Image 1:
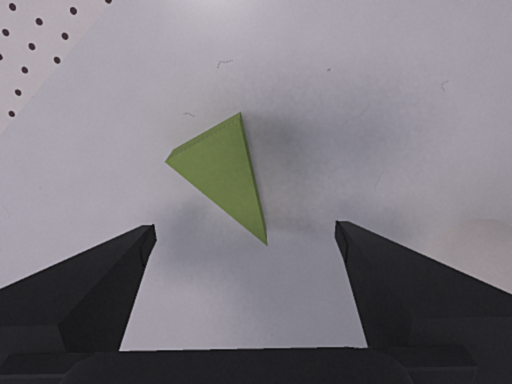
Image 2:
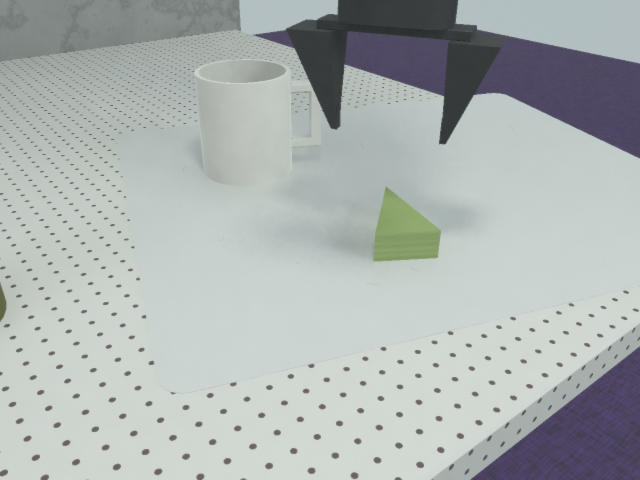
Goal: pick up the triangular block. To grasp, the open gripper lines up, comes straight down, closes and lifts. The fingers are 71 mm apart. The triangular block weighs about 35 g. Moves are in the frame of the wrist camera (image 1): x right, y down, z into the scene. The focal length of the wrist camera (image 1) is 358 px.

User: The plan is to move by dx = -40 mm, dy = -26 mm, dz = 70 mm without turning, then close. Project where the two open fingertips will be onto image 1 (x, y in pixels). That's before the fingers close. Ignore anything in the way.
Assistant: (121, 174) and (241, 172)

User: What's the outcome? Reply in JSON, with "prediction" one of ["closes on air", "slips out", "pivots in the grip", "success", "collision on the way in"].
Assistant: {"prediction": "collision on the way in"}

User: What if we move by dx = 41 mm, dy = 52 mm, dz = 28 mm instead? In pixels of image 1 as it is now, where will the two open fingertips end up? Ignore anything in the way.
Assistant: (258, 335) and (408, 332)

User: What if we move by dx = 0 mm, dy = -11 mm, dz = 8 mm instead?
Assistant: (161, 204) and (330, 200)

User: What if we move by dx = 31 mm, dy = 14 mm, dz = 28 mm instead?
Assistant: (236, 254) and (386, 251)
